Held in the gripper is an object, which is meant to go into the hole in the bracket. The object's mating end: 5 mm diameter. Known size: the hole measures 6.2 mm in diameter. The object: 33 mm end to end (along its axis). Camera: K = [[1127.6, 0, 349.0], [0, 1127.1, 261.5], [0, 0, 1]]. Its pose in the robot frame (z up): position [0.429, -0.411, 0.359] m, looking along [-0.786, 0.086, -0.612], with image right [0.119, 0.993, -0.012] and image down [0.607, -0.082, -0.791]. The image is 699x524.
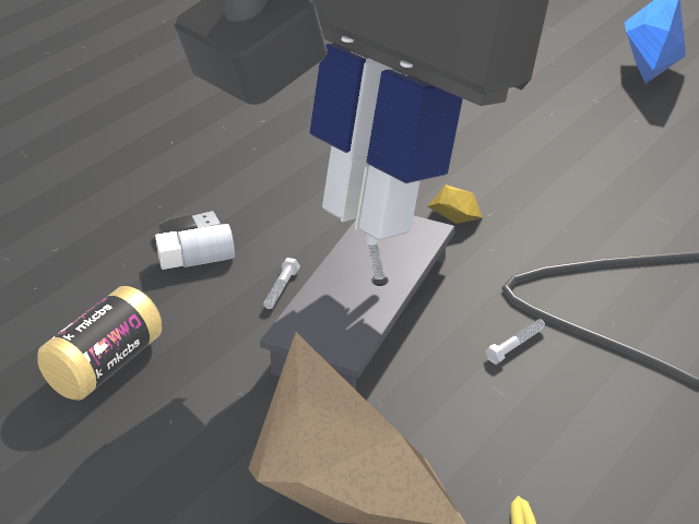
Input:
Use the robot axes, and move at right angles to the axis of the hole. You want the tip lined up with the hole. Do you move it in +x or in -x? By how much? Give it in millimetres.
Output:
6.3 mm -x
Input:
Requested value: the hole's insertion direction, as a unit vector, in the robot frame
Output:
[0.00, 0.00, -1.00]
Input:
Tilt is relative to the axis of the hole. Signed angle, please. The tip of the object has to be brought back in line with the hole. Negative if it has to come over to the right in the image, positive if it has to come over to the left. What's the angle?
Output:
10.7°
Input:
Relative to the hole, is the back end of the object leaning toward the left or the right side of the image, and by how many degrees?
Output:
Toward the left side, 10.7 degrees
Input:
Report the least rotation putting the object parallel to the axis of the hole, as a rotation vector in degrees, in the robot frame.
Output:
[-9, 14, 0]
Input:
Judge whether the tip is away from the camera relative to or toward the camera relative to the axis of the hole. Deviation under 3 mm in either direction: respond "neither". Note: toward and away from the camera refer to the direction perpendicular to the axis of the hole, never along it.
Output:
toward
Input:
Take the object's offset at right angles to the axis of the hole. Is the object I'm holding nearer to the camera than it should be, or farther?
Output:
It's nearer than it should be.
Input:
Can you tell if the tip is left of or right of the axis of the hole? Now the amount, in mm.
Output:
0.0 mm
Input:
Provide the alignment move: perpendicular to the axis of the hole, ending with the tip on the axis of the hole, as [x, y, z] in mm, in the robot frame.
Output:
[-6.3, 0.9, 0.0]
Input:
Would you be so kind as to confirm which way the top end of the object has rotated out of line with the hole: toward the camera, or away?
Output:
Away
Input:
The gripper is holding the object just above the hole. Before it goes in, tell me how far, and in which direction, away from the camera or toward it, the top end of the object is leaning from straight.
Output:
12.7 degrees, away from the camera
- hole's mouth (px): (379, 280)
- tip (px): (379, 277)
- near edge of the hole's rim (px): (379, 284)
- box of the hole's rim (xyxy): [373, 276, 386, 284]
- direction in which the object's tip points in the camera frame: [0.19, 0.89, 0.41]
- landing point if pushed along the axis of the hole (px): (379, 289)
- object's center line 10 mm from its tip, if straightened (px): (380, 259)
